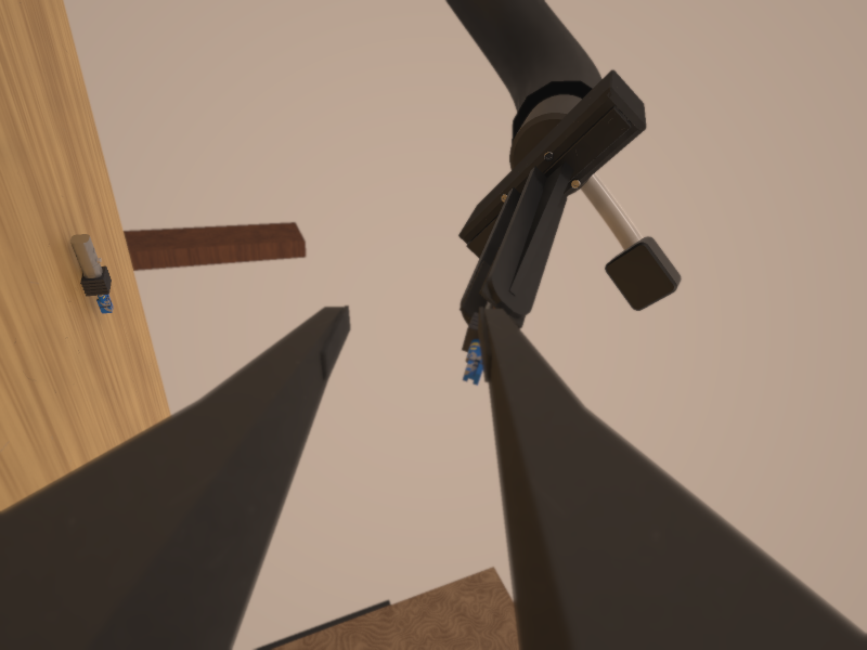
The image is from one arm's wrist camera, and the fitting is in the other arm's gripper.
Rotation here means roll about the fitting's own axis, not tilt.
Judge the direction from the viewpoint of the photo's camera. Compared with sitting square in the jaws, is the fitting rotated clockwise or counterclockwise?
counterclockwise

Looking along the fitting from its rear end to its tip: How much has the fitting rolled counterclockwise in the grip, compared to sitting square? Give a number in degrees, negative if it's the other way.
-29.3
